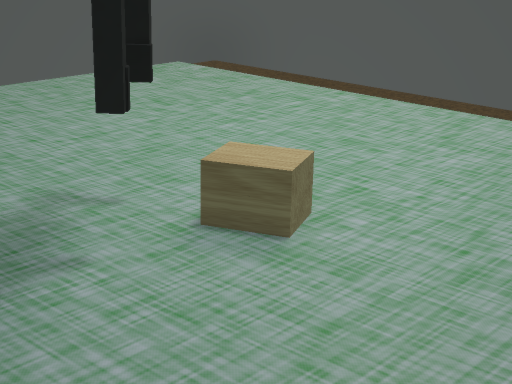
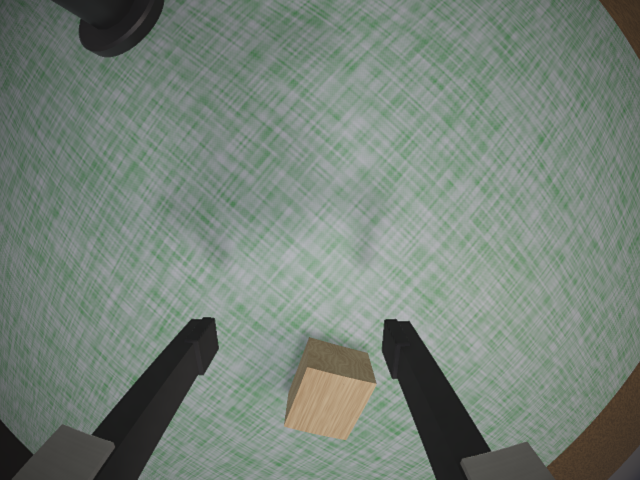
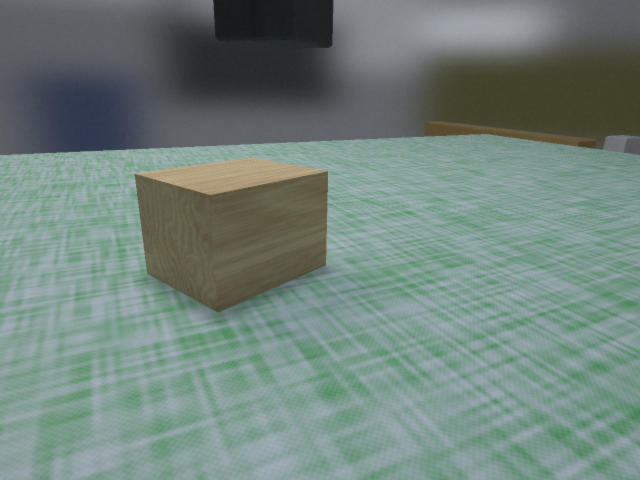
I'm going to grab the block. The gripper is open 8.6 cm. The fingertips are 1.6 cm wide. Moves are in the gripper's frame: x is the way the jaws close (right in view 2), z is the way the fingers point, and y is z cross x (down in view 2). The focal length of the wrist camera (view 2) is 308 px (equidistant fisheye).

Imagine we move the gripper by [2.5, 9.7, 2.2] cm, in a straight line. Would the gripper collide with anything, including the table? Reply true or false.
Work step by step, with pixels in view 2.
Path of the gripper's tip: [298, 336] to [339, 436]
Height above the table: 8.8 cm to 6.7 cm
Nothing is in the way.
Answer: false
